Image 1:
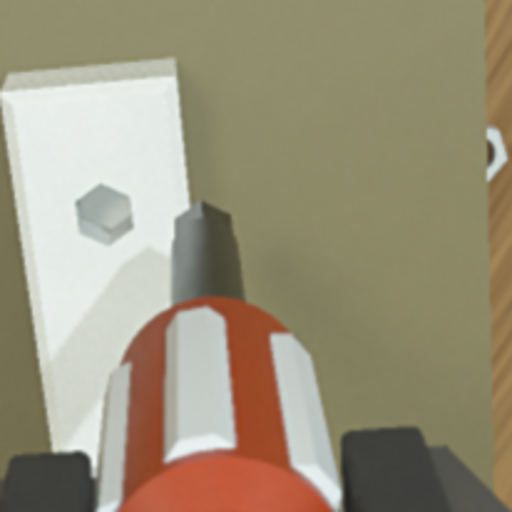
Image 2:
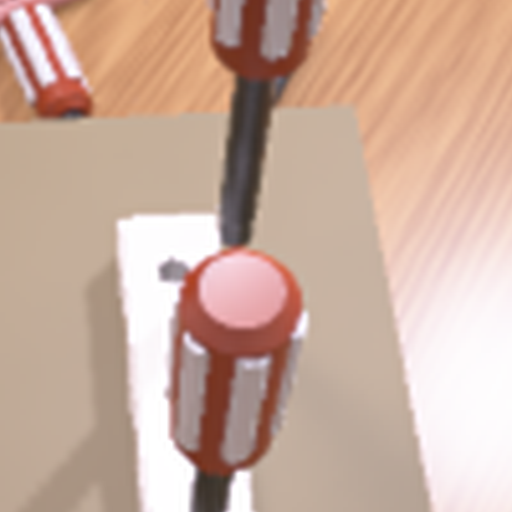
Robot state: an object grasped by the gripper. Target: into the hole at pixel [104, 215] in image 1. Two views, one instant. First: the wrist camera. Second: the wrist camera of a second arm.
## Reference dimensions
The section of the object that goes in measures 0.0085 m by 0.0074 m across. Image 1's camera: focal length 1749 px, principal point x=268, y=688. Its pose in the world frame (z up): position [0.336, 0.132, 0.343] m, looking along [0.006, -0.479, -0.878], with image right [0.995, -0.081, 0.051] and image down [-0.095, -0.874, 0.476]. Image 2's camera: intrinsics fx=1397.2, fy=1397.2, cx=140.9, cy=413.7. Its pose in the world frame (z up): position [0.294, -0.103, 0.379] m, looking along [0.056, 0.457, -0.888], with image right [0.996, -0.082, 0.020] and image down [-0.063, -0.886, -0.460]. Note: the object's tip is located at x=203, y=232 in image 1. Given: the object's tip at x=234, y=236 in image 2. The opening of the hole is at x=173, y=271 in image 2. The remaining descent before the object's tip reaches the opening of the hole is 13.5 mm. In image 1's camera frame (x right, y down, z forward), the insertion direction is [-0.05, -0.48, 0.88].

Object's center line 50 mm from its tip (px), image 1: x=211, y=350
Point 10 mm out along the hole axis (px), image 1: x=102, y=233
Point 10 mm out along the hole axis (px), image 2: x=175, y=247
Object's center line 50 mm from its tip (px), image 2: x=253, y=89
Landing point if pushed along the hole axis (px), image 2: x=229, y=269
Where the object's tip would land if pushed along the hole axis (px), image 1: x=201, y=207

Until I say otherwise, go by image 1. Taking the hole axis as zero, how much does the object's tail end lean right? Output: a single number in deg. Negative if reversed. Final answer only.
0

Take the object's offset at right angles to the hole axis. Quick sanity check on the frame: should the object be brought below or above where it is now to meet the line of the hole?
Below
